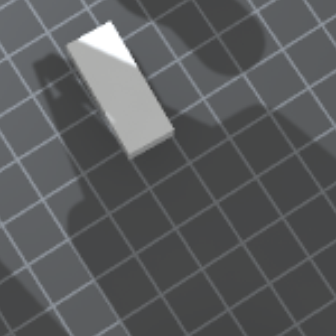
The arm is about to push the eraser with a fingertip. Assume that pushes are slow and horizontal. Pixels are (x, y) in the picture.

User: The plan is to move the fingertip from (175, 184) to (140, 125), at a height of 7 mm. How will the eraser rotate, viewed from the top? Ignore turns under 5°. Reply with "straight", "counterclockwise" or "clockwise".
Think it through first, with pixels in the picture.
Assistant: In the picture, it goes mostly up.
The center of mass is at (119, 90).
The push's line passes through the center of mass.
Pushing up, through the center of mass, slides it with almost no turn.
Answer: straight
